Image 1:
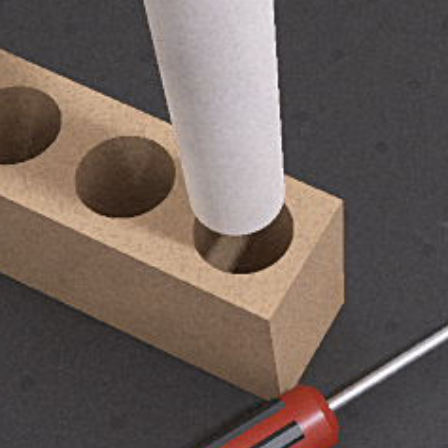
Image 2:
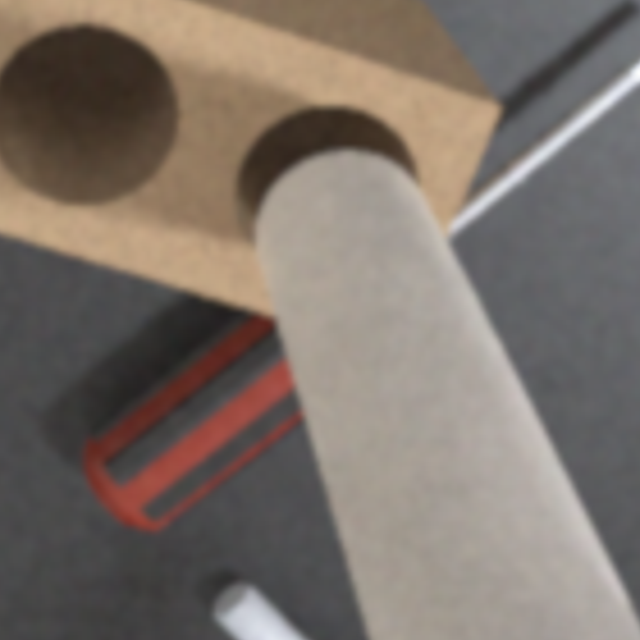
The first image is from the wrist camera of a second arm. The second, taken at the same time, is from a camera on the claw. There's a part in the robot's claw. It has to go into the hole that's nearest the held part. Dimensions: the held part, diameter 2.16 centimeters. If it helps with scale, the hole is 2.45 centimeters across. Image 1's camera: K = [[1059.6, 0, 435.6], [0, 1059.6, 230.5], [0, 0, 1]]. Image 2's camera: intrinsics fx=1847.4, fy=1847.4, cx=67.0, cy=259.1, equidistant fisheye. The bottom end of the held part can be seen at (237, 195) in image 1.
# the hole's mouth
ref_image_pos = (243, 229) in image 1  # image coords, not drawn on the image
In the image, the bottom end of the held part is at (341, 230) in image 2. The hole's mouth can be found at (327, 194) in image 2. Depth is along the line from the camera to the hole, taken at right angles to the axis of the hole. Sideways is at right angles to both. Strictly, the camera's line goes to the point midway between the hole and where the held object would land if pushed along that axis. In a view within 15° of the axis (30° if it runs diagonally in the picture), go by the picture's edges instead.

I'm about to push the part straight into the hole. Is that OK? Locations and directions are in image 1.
Not yet. Swing the part's tail end 4 deg to the far side, pivoting on its tip. Then push it straight in.
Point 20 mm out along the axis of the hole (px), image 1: (235, 185)
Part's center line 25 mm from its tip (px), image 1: (229, 138)
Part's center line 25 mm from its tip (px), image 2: (379, 323)
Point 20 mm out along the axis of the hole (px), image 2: (349, 251)
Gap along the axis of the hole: 14.7 mm
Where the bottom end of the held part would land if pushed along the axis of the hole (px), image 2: (325, 189)
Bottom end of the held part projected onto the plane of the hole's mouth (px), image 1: (243, 227)
